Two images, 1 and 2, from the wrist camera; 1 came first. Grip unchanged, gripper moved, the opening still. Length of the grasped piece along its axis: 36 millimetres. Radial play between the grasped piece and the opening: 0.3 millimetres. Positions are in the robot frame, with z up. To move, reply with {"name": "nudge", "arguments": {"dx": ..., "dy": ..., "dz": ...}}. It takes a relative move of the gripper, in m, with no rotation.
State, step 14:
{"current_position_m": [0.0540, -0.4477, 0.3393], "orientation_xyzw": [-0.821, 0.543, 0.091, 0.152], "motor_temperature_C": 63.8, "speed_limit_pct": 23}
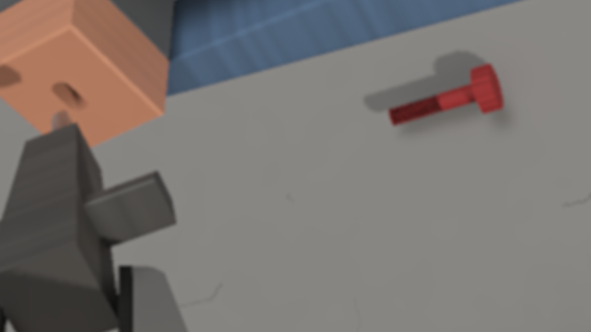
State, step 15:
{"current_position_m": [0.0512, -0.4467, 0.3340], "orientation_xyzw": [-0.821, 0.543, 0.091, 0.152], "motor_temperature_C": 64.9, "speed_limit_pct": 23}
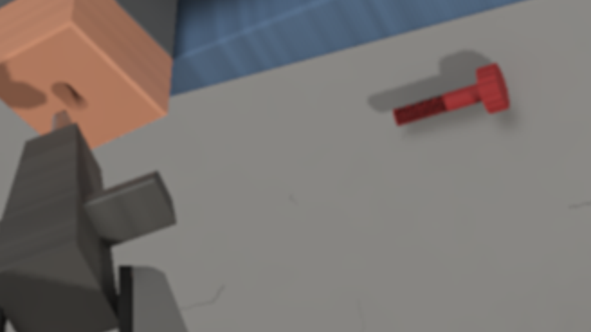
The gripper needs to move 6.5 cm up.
{"name": "nudge", "arguments": {"dx": 0.0000, "dy": 0.0000, "dz": 0.0650}}
